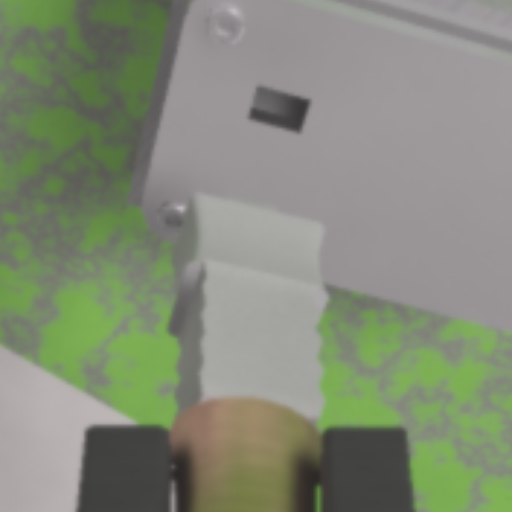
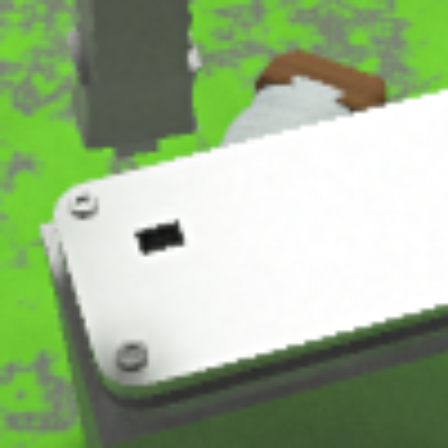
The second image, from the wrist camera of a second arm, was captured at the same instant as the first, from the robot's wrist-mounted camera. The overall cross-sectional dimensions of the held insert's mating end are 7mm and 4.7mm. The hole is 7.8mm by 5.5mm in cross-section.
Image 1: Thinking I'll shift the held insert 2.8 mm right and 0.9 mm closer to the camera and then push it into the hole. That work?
No. Tilt the held insert's back end 4 degrees left, pivoting on its tip. Then make that move, and guide it straight in.

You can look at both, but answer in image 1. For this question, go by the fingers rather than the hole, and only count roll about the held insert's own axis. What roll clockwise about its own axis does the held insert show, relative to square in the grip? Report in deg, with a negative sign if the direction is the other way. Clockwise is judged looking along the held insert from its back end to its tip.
+16
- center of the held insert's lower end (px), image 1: (246, 213)
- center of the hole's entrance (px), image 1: (279, 109)
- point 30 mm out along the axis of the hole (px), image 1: (265, 232)
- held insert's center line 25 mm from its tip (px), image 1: (246, 340)
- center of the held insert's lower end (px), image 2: (134, 145)
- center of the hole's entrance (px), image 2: (160, 237)
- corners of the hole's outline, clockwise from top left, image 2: (133, 231), (178, 220), (187, 243), (142, 255)
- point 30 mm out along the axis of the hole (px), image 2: (145, 112)
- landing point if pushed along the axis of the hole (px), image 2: (147, 247)
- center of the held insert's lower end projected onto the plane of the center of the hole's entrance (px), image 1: (259, 113)
